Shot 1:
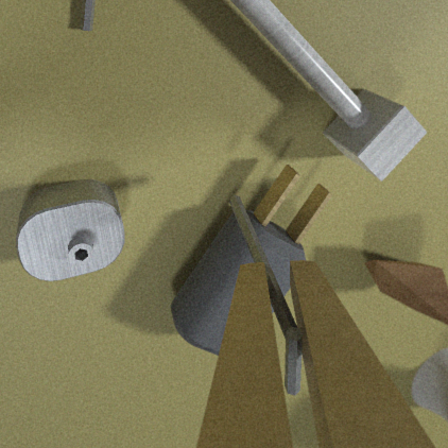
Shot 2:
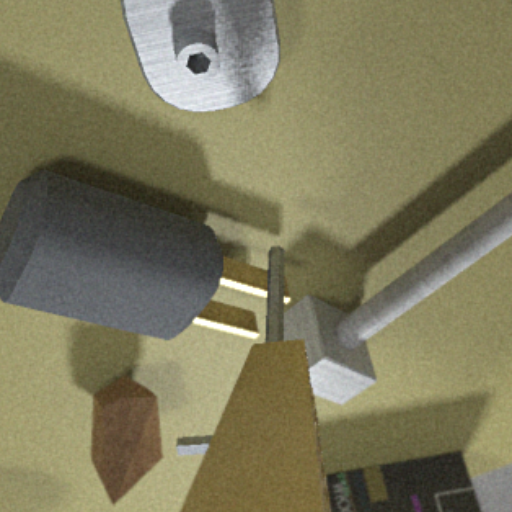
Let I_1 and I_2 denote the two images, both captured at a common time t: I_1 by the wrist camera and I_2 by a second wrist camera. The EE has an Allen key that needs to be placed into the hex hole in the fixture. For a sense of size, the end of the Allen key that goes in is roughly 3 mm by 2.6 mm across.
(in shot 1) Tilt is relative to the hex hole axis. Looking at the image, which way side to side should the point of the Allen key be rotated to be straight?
Left
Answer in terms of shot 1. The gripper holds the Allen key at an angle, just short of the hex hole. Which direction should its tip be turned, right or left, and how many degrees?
Left, 6 degrees
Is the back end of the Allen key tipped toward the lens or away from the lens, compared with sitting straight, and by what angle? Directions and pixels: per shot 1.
Away from the lens, 9°
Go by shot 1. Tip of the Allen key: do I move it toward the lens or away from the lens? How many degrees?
Away from the lens, 9°
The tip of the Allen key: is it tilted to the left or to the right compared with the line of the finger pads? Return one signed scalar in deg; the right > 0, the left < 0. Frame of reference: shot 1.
-12
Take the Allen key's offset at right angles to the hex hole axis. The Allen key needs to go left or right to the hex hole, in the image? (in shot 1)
Left
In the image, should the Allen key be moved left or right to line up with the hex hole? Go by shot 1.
Left
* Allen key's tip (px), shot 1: (234, 199)
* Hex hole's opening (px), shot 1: (81, 254)
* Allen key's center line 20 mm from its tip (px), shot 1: (259, 256)
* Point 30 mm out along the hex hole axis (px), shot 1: (88, 349)
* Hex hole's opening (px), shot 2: (198, 63)
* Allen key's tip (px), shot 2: (276, 250)
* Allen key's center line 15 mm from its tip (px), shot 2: (275, 312)
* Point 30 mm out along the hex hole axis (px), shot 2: (226, 218)
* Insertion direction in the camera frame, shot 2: [-0.19, -0.81, 0.55]
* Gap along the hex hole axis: 0.4 mm
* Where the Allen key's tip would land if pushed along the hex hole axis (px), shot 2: (276, 249)
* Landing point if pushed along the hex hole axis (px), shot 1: (234, 198)
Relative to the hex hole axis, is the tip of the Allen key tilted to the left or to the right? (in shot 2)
Right
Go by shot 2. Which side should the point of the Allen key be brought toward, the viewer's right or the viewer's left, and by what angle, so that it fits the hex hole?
The viewer's left, 10°
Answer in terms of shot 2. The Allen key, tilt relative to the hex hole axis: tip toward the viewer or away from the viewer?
Away
